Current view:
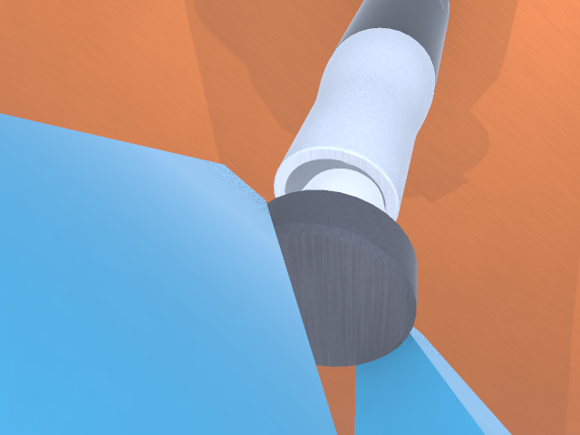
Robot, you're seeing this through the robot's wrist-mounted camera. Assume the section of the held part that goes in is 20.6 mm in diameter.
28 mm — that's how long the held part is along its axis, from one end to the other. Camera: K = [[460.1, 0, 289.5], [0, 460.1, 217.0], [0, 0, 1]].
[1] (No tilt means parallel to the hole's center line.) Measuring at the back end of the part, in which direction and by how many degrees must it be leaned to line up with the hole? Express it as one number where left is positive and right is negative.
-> +2°
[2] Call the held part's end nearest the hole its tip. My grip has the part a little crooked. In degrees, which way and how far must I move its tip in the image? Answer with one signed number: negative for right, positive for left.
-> -2°
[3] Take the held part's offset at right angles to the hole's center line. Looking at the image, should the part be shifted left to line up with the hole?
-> Yes
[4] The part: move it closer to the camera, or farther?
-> Farther
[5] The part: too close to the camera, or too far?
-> Too close
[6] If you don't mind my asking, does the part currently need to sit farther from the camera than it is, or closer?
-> farther
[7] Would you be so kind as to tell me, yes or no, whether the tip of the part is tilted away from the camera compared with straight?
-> Yes
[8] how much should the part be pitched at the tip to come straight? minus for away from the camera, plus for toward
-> +8°
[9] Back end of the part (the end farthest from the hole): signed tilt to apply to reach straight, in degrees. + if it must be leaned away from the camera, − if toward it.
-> 8°
